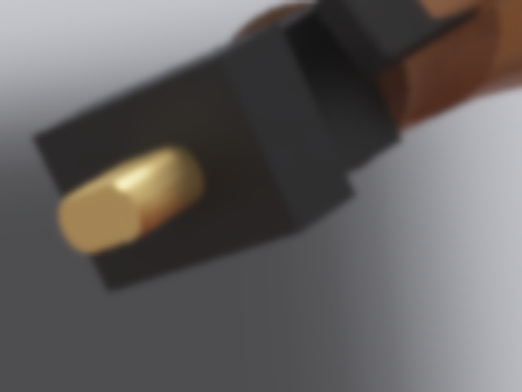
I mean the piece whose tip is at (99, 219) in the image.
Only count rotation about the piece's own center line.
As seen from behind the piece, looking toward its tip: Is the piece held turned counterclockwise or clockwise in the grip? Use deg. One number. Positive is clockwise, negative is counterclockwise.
-18
